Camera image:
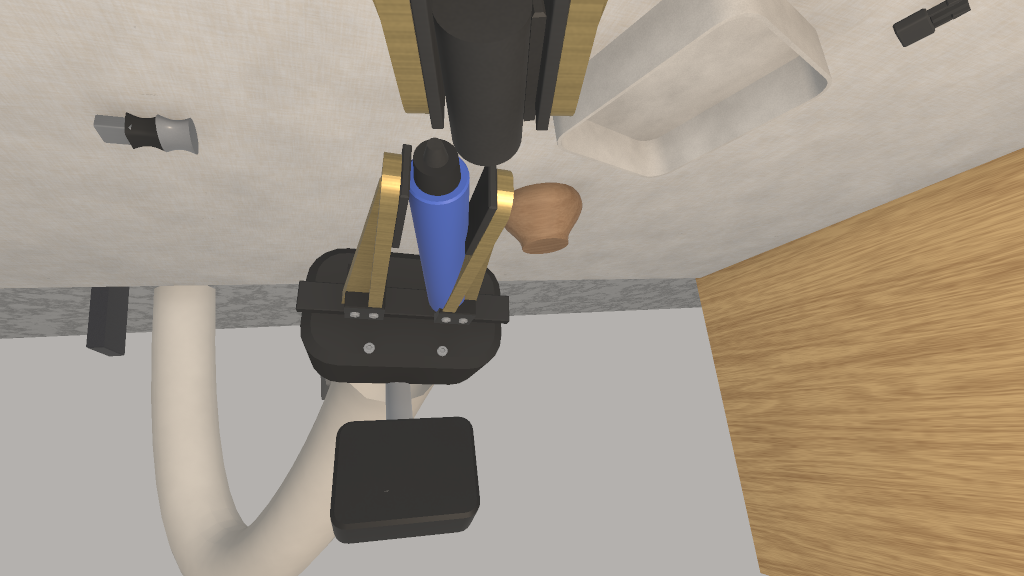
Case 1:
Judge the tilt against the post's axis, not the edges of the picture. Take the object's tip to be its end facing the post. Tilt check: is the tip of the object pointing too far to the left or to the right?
right
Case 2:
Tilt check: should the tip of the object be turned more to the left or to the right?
left
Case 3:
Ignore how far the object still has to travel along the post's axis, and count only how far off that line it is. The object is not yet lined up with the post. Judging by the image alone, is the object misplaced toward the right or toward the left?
Toward the right
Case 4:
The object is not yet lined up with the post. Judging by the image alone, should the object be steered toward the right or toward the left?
Toward the left
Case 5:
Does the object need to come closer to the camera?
No.
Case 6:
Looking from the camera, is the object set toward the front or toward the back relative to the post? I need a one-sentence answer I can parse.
It is set toward the front.
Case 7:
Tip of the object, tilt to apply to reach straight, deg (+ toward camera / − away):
3°
